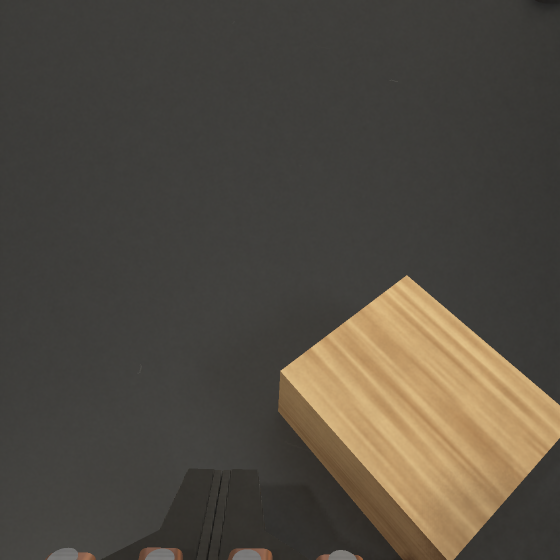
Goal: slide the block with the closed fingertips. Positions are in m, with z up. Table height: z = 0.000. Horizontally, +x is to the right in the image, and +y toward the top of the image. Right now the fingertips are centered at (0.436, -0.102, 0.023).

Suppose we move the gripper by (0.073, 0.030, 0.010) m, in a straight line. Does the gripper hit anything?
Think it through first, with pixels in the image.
Path of the gripper's tip: (223, 494) to (532, 351)
Height above the table: 0.023 m to 0.033 m
After 0.022 m, a finger hits the block at (347, 445).
Answer: Yes
